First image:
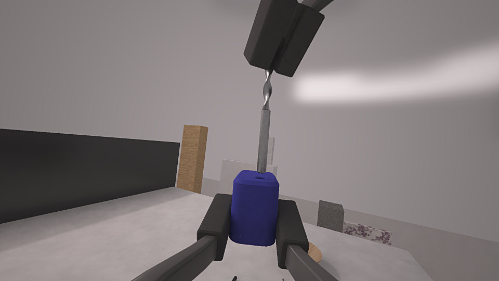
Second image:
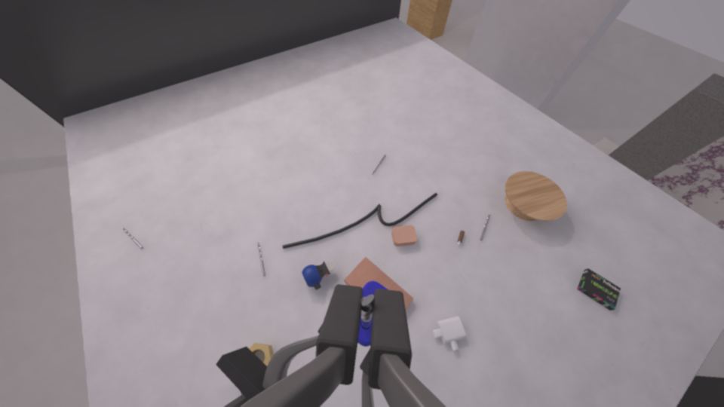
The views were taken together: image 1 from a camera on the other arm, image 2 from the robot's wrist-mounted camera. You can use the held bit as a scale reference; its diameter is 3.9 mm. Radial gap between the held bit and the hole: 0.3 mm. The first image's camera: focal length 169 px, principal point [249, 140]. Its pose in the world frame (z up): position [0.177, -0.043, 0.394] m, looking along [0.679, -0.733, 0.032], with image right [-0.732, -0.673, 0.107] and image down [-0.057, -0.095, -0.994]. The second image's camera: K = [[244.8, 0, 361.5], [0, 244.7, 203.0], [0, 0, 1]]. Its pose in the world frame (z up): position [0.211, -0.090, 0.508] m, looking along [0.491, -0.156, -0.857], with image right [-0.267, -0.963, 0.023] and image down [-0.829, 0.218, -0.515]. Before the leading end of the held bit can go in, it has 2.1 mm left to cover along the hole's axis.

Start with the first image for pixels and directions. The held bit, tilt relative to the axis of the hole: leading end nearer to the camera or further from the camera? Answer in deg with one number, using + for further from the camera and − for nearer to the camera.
0
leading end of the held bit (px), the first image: [261, 172]
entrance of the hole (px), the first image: [261, 177]
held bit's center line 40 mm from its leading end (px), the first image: [268, 75]
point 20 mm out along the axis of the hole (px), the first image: [264, 128]
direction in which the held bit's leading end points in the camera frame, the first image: [-0.08, 1.00, -0.03]
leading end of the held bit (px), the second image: [365, 323]
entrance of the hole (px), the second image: [365, 323]
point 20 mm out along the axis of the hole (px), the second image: [366, 318]
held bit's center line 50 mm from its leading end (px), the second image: [367, 304]
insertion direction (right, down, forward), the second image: [0.00, 0.52, 0.85]
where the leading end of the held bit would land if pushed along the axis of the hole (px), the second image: [365, 324]
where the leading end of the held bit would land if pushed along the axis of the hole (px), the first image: [260, 177]
